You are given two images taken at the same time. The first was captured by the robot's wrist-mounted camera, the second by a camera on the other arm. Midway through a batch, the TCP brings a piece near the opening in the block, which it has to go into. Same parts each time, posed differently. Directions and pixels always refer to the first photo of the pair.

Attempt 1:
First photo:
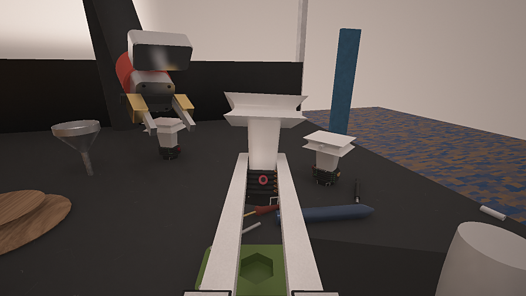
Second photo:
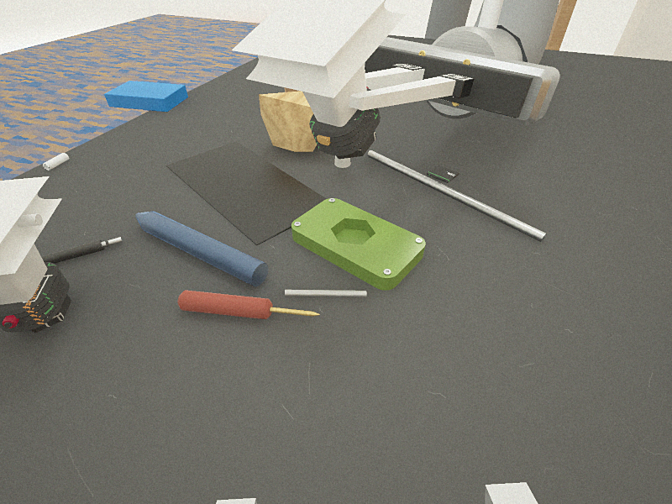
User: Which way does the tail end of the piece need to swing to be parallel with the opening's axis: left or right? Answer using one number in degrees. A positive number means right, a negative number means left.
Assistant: -2
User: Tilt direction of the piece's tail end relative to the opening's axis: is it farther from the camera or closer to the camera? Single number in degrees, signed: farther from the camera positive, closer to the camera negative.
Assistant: 21
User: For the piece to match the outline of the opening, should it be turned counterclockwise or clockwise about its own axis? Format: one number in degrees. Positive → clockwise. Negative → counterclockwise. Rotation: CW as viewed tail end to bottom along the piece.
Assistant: 3

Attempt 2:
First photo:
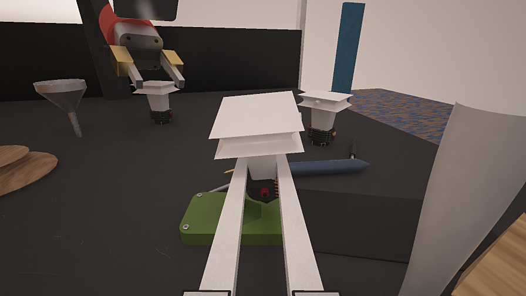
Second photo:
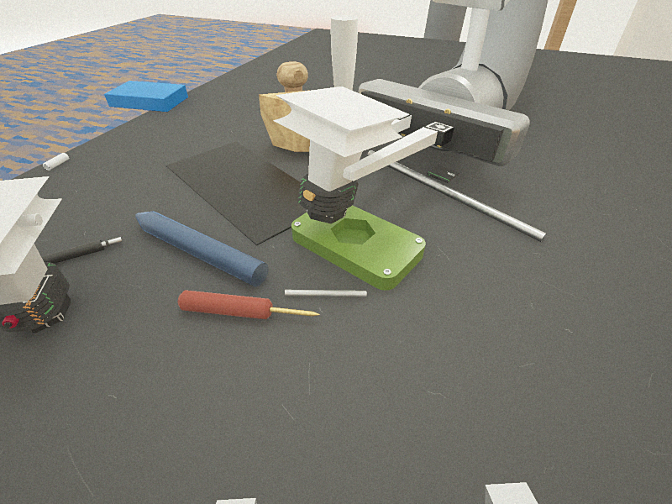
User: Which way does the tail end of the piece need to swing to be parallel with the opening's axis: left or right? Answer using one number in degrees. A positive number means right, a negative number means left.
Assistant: 6
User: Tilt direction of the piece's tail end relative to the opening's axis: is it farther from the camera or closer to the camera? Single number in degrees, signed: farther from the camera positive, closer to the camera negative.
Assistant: -10
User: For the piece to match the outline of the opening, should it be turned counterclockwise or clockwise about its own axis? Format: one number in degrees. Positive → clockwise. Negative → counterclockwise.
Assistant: 0
